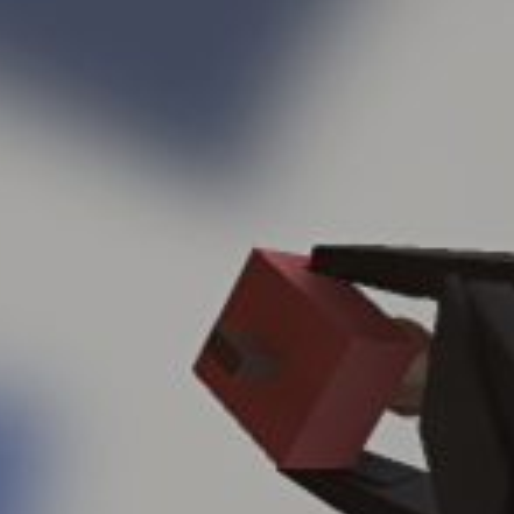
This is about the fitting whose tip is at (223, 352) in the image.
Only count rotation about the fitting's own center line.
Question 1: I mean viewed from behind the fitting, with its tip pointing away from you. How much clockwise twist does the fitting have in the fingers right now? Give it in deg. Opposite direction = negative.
-19.6
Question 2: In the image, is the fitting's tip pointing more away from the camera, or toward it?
toward
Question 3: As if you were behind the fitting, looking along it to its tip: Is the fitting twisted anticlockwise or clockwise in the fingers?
anticlockwise
